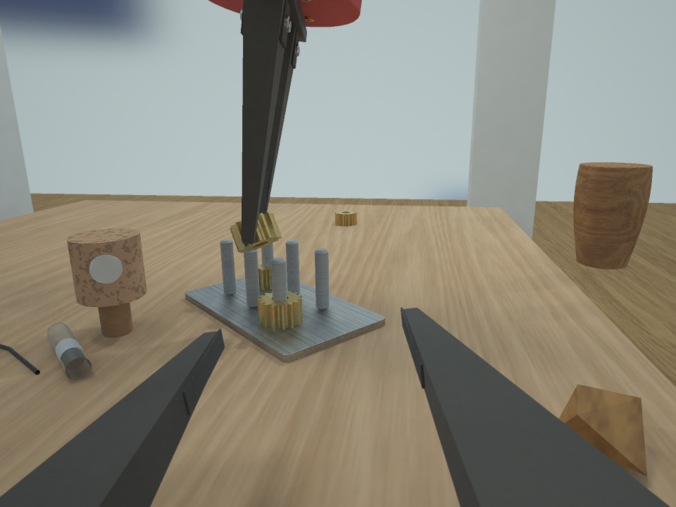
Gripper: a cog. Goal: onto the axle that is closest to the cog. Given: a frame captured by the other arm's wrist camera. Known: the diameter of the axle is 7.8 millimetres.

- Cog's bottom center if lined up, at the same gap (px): (277, 244)
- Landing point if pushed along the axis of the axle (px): (261, 259)
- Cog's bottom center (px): (260, 244)
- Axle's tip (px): (278, 258)
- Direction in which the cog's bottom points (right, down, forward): [0.35, 0.93, -0.09]
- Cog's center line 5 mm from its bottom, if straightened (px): (259, 235)
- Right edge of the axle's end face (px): (283, 258)
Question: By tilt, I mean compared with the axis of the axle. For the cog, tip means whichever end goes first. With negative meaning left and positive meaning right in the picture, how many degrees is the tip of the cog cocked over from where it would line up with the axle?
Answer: 17.0°
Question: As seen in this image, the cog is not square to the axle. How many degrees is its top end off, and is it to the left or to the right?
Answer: 17.0 degrees, to the left
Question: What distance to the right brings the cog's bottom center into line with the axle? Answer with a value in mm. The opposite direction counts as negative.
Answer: 8.9
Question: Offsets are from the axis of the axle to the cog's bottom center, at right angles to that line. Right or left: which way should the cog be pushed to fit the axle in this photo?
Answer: It should be pushed to the right.
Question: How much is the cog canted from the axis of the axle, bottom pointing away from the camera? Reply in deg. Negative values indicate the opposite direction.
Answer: -23.6
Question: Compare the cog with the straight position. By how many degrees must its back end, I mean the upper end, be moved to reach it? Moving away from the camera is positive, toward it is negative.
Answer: -23.6°
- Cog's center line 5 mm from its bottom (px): (257, 235)
